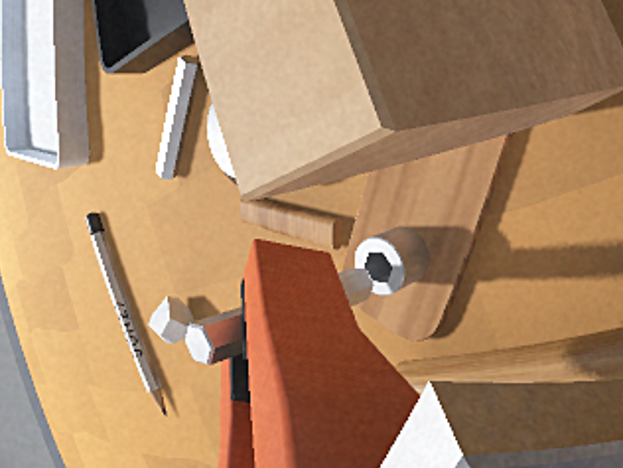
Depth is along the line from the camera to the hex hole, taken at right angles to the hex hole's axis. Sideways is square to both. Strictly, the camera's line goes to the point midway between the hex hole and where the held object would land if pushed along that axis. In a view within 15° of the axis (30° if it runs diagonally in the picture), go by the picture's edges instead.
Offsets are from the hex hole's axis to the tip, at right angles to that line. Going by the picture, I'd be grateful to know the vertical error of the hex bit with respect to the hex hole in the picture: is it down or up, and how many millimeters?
Down, 2 mm
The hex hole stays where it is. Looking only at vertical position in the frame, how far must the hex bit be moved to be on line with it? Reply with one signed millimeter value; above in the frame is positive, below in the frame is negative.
+2 mm
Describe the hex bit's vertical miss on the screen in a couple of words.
Too far down
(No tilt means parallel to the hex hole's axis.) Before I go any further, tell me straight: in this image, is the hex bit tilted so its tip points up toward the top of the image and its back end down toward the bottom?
No
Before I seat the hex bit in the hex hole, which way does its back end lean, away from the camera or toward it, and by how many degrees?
Toward the camera, by 4.1 degrees.
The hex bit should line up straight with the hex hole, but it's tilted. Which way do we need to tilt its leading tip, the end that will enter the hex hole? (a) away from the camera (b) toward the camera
b
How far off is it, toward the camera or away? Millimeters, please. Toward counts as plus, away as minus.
-3 mm
